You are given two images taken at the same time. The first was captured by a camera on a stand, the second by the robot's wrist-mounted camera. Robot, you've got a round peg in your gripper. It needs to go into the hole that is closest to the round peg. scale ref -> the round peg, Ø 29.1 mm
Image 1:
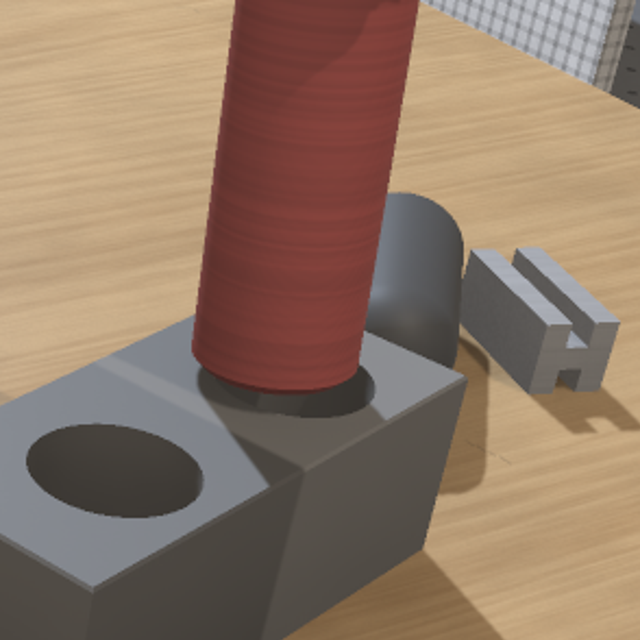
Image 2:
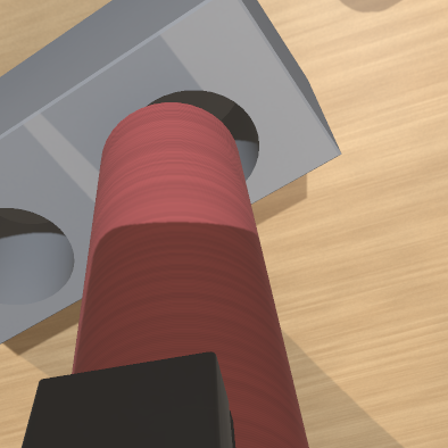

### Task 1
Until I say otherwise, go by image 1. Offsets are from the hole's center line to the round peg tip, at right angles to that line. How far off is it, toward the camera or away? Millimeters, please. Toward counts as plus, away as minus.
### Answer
+2.8 mm
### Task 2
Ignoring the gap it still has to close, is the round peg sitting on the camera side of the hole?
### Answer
Yes
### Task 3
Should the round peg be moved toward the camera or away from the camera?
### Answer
away from the camera
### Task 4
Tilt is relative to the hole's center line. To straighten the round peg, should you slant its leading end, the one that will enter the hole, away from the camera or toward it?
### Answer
away
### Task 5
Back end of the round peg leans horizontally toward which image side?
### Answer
Left
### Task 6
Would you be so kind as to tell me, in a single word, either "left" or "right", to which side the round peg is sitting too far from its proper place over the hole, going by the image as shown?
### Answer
left
